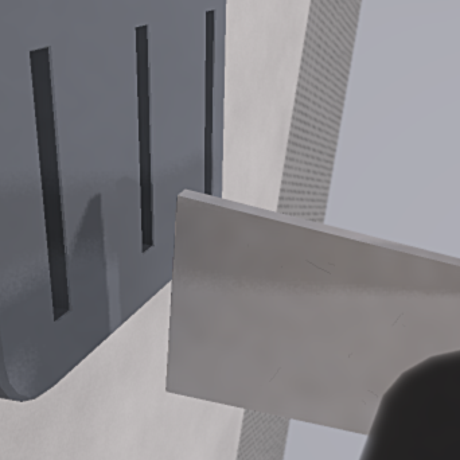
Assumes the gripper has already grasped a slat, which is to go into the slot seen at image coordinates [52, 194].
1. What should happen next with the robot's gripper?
Swing the slat's rear end 2 degrees up in the image and 3 degrees toward the camera, pivoting on its tip. Move the slat 10.8 mm up in the image and 20.0 mm toward the camera. Then push it straight in.
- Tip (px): [174, 296]
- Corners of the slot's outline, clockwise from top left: [30, 51], [50, 47], [71, 310], [55, 322]
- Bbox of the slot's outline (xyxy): [30, 47, 71, 322]
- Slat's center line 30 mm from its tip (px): [365, 340]
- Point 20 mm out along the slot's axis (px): [211, 225]
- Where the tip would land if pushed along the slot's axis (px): [111, 283]
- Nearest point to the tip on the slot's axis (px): [128, 209]
